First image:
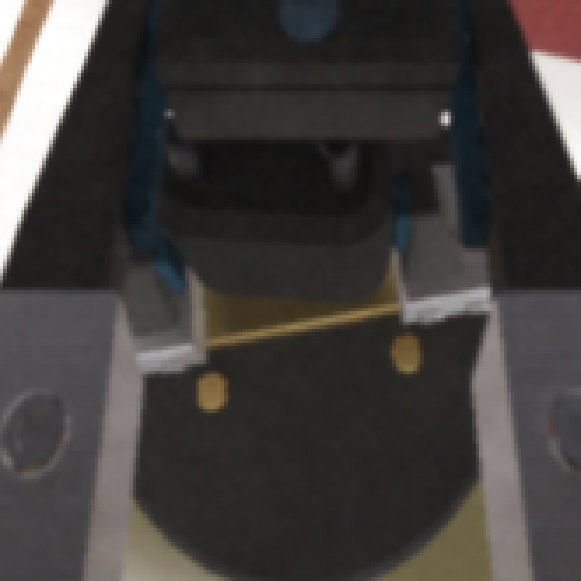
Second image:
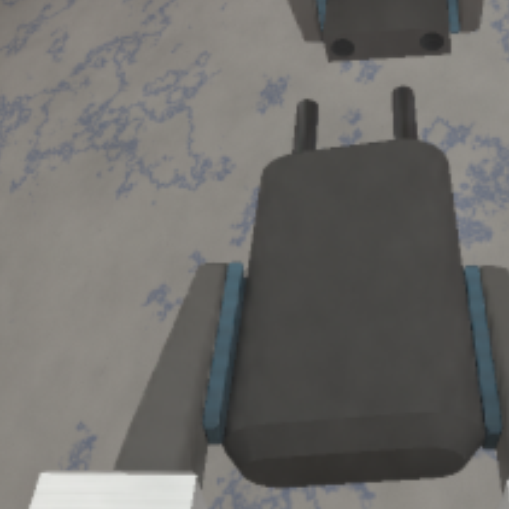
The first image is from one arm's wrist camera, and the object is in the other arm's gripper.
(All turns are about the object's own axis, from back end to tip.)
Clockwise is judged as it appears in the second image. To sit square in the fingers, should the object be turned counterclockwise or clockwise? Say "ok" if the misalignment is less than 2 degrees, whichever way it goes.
Clockwise
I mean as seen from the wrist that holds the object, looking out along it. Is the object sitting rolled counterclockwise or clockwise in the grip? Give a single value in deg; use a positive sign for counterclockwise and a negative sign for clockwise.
12
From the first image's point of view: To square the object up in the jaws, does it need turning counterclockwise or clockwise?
Counterclockwise
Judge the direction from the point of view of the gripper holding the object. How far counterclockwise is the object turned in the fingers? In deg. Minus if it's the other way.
12
